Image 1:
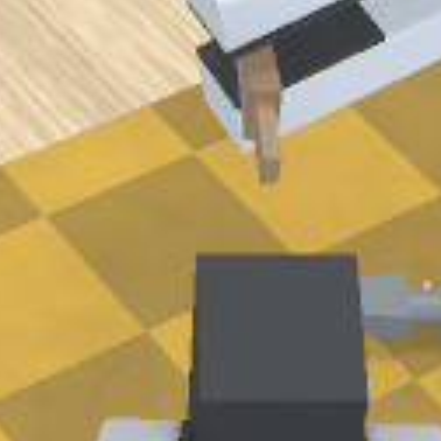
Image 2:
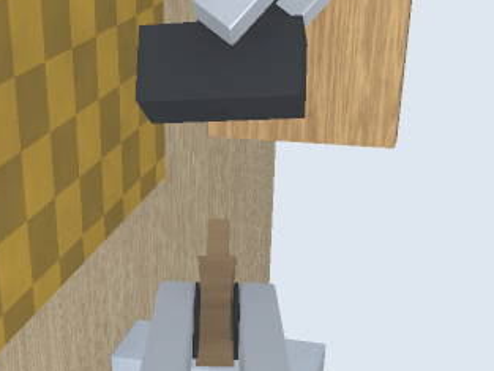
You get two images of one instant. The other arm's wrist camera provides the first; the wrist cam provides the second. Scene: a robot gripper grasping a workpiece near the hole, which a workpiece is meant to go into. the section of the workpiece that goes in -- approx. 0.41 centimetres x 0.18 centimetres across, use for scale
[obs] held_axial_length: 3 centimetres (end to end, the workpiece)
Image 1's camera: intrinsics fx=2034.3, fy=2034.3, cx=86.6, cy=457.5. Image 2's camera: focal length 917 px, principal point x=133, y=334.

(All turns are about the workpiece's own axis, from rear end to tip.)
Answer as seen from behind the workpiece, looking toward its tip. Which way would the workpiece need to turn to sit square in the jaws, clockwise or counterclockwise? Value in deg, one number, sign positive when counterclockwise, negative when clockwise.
-11
